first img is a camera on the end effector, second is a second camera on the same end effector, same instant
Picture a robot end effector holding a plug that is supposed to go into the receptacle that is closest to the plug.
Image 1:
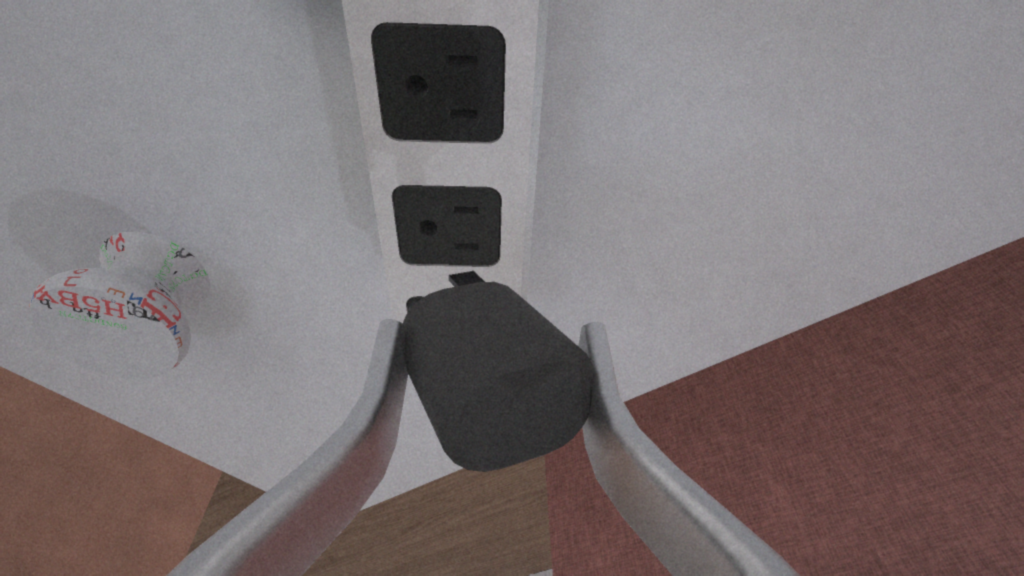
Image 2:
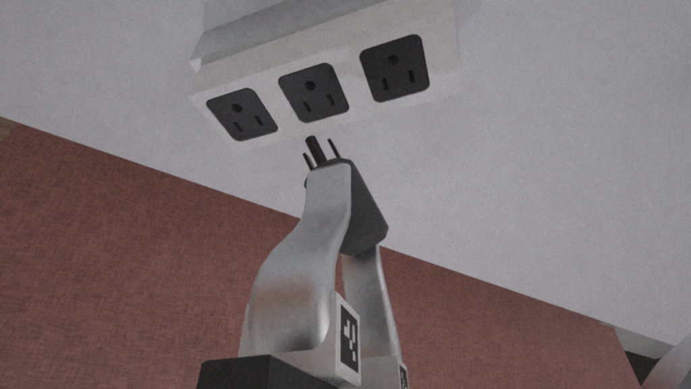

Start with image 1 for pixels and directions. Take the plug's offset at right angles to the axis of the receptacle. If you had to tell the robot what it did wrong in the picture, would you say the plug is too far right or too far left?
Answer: I'd say it's too far right.

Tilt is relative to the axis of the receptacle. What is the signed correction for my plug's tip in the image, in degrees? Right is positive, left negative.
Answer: 18.2°

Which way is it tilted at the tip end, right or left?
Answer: left

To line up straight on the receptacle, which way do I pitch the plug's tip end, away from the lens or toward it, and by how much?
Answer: Toward the lens, 23.3°

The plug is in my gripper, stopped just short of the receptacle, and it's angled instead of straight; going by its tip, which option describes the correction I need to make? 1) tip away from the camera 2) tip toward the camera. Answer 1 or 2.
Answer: 2

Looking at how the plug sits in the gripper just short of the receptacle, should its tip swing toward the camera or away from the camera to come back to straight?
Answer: Its tip should swing 23.3° toward the camera.

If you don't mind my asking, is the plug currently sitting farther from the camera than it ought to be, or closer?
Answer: closer
